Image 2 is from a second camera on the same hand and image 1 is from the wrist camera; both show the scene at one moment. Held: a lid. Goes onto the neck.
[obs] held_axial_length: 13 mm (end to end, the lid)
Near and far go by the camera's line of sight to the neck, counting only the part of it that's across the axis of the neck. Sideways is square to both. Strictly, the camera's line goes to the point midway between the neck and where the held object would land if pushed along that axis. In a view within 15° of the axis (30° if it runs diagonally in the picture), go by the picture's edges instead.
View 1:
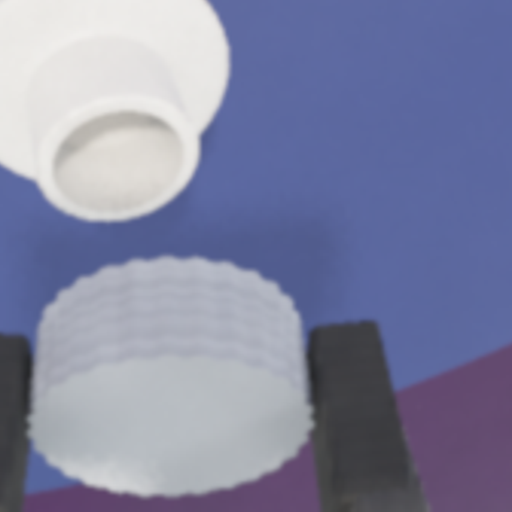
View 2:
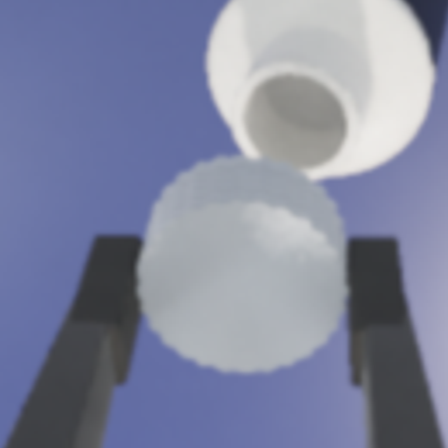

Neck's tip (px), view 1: [118, 163]
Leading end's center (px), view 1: [169, 340]
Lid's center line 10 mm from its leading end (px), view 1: [170, 412]
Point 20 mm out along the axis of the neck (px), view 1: [147, 262]
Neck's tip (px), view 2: [294, 123]
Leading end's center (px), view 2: [246, 241]
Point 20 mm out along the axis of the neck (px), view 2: [267, 180]
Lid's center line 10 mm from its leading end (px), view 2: [242, 280]
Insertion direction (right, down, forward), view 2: [0.20, -0.46, 0.86]
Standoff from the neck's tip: 34.6 mm
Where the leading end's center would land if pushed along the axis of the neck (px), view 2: [297, 132]
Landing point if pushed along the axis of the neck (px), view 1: [115, 153]
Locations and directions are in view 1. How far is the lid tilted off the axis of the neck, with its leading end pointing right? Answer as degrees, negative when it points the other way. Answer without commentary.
11.7
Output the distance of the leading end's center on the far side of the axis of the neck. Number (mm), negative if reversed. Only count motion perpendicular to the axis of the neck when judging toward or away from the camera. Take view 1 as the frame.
-1.9
